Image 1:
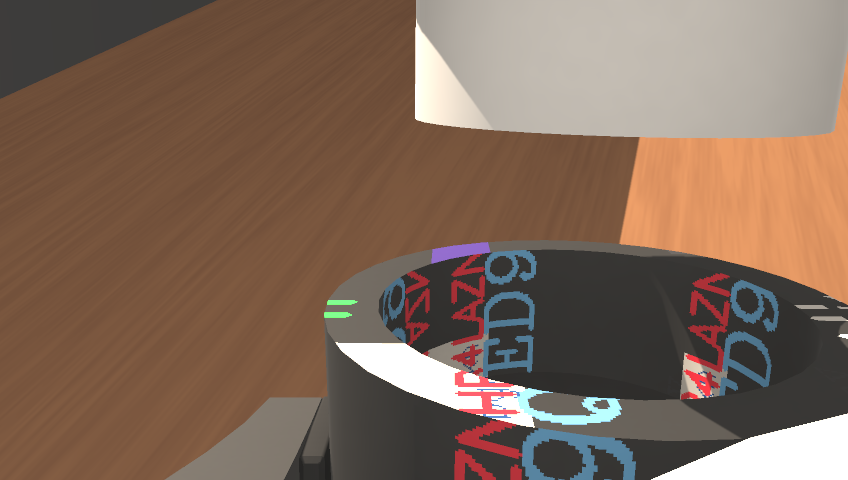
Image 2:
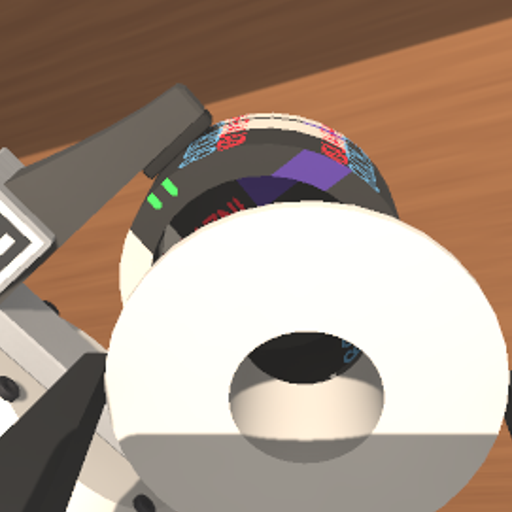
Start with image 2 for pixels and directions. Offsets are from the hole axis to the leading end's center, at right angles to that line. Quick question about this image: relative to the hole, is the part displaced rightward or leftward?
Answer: It's displaced rightward.
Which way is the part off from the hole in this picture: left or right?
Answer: right
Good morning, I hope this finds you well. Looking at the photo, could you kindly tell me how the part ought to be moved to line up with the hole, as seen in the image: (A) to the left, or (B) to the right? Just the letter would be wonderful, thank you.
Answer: A
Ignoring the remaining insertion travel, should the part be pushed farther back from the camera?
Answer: Yes.
